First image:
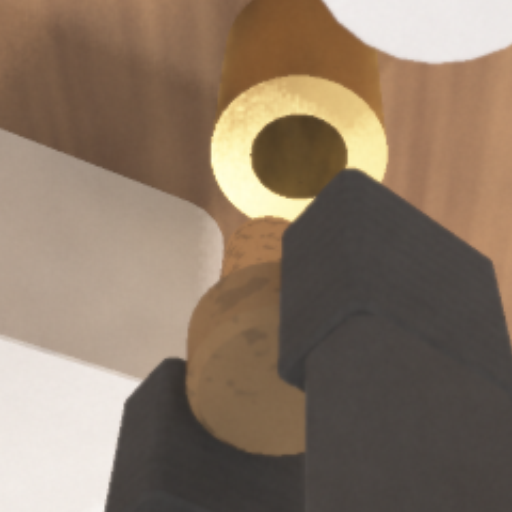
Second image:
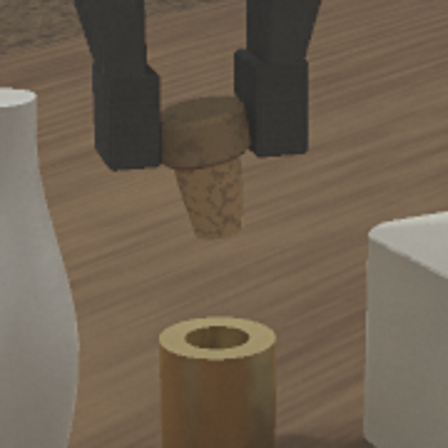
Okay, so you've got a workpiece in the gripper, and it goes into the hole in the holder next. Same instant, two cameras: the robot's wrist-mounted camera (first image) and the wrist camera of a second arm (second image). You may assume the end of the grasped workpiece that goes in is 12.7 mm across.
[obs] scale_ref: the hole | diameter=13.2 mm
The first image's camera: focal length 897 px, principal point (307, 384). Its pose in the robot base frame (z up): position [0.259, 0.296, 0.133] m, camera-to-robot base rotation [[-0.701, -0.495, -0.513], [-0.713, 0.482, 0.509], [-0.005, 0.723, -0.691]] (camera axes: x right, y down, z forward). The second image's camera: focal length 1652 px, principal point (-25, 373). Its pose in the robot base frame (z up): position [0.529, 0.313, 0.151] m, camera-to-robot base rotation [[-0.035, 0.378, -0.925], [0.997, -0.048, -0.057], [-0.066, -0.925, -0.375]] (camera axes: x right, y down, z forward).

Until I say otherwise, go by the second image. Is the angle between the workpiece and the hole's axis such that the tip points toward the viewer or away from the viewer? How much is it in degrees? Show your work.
If it were straight, the workpiece would be seen about 73° from end-on
It's seen about 70° from end-on
Its back end leans 73 - 70 = 3° toward the viewer, so its tip points away from the viewer
Answer: Away, 3°
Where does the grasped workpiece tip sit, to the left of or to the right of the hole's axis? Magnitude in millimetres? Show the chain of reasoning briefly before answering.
Tip at (219, 230), hole at (217, 337)
Gap along the axis ≈ 24.1 mm
Pushed straight in, it lands at (220, 345)
Its miss has a component of 3.5 px to the right
Scale that way ≈ 4.99 px/mm
Offset = 3.5 / 4.99 = 0.7 mm
Answer: Right, 0.7 mm
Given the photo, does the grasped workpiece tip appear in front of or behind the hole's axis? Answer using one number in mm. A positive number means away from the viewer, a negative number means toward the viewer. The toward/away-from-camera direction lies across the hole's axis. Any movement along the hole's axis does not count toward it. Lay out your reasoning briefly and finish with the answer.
The second image: tip at (219, 230), hole at (217, 337)
The first image: tip at (268, 253), hole at (299, 158)
Let g be the gap along the axis, d the offset away from the second image's camera, and s the offset to the right in the second image
s ≈ 0.7 mm
In the second image it looks 21.0 mm out along the axis: 0.93 g + 0.36 d = 21.0
In the first image it looks -3.3 mm across the axis (right is positive): 0.65 d - 0.76 s = -3.3
Solving: g = 24.2 mm, d = -4.3 mm
Answer: -4.3
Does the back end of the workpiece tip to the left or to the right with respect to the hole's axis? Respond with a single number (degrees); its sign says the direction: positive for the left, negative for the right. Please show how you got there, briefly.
Tip at (219, 230)
20 mm back along its center line: (201, 133)
If it were straight, that would be at (218, 130)
The difference has a component of 16.7 px to the left
At about 5.28 px/mm, that's 16.7 / 5.28 = 3.2 mm
Its back end leans asin(3.2 / 20) = 9° that way, so its tip points to the right
Answer: +9
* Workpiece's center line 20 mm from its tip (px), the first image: (280, 360)
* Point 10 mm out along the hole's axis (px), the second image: (216, 291)
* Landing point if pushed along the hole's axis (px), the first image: (274, 139)
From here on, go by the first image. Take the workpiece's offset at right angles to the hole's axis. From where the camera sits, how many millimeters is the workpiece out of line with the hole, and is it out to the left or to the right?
3.3 mm, to the left
